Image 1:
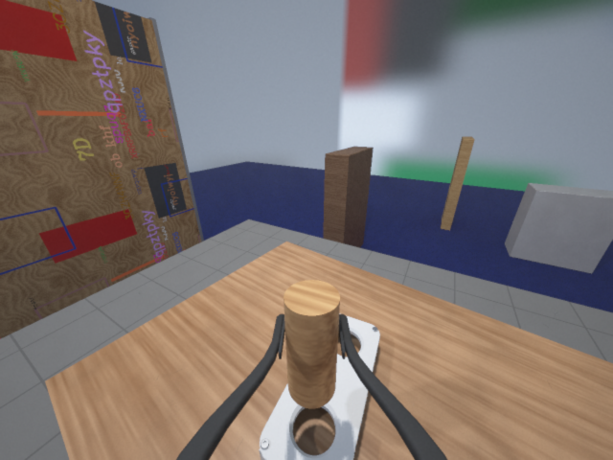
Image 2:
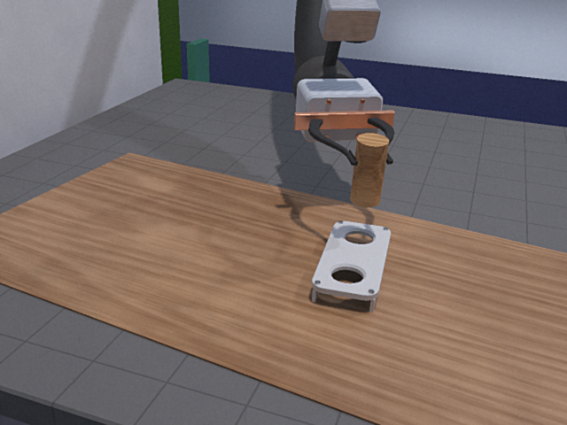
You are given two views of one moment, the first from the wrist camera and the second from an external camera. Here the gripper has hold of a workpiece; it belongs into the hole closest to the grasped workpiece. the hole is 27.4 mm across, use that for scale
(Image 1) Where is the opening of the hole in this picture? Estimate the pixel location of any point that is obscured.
(314, 425)

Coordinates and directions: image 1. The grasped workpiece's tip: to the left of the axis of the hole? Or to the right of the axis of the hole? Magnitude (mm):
1.5 mm left

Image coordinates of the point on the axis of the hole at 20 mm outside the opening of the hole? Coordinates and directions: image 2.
(360, 217)

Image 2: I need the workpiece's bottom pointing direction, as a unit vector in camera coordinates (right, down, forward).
[-0.04, 0.85, 0.52]

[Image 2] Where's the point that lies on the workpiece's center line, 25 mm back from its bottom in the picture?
(368, 175)

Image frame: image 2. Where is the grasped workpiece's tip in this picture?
(365, 199)

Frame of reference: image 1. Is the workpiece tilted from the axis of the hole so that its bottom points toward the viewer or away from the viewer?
Toward

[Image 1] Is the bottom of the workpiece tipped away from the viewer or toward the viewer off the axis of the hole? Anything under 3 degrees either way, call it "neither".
Toward

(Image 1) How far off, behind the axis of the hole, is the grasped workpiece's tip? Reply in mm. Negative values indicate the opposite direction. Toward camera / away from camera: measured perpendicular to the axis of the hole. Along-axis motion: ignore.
2.3

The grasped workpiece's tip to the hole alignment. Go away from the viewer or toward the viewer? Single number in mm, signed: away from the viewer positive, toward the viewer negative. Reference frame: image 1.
-2.3

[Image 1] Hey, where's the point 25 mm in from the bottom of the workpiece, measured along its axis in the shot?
(311, 349)

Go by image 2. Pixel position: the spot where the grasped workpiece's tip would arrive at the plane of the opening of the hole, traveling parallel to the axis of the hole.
(361, 237)

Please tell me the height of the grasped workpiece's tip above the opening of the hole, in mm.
38.6

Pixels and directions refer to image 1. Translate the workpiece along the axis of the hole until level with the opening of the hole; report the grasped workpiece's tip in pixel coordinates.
(311, 420)

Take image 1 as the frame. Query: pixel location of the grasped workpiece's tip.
(311, 382)

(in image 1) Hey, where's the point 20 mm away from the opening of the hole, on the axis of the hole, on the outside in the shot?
(314, 406)

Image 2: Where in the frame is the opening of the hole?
(359, 236)
